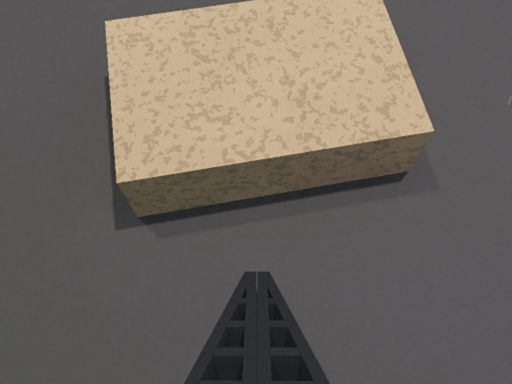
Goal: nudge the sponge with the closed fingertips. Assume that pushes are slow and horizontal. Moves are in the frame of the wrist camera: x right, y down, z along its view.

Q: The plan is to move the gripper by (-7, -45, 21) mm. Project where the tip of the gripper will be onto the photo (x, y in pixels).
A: (237, 139)

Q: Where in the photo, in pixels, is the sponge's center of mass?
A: (259, 97)

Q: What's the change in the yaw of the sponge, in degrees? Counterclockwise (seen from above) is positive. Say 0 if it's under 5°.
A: -12
